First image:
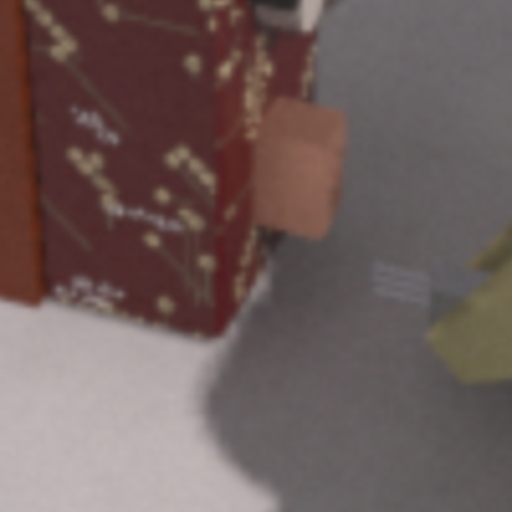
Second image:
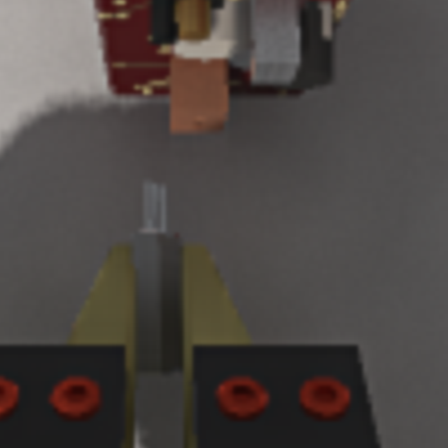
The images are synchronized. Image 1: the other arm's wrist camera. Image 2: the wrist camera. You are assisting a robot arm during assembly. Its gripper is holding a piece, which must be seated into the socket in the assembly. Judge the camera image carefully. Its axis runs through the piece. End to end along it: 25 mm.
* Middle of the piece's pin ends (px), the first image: (372, 278)
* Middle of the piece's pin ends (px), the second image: (155, 184)
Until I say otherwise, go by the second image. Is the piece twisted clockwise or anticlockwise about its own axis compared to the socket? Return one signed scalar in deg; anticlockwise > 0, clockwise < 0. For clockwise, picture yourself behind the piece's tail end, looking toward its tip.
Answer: 22.4
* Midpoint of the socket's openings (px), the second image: (197, 122)
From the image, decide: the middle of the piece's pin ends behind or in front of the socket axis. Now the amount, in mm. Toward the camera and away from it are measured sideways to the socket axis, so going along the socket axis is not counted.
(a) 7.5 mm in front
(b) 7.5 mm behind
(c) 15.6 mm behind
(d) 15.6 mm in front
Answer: b
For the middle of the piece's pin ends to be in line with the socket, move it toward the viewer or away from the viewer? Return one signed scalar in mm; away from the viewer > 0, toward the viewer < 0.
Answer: -7.5
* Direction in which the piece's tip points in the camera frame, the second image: [-0.03, -0.99, 0.16]
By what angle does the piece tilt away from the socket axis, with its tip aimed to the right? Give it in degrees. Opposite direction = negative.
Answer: -1.9
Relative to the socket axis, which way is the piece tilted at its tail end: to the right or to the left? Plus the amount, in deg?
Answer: Right, 1.9°
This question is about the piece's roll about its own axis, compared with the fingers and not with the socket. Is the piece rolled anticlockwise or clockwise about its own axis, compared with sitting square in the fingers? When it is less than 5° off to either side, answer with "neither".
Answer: Anticlockwise
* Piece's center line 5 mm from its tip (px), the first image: (418, 290)
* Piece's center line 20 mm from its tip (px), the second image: (160, 336)
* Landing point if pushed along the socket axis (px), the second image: (155, 135)
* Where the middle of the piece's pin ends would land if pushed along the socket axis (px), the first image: (313, 263)
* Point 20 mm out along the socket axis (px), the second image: (199, 280)
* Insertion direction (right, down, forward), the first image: [-0.94, -0.26, 0.24]
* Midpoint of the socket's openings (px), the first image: (333, 176)
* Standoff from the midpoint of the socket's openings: 6.6 mm
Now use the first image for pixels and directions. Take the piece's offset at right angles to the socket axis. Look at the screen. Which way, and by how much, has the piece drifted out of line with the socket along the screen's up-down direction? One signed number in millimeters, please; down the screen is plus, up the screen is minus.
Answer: +9.3 mm
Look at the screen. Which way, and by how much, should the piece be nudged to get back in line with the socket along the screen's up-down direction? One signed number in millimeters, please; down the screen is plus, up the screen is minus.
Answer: -9.3 mm
